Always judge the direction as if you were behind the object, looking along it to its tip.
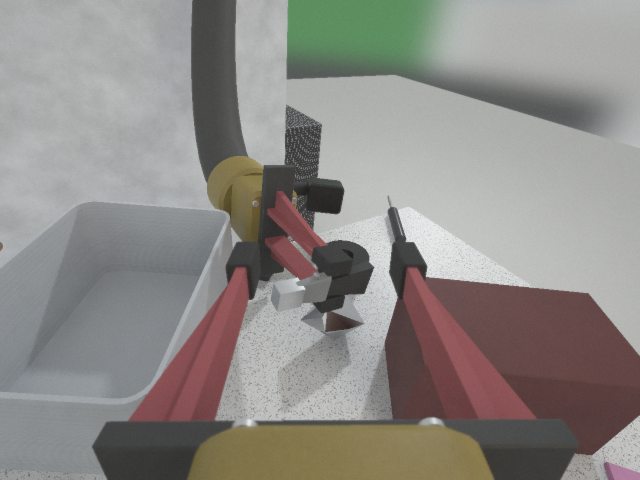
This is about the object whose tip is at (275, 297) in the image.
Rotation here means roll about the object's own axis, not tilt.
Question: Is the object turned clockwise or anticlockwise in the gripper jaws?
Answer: Anticlockwise
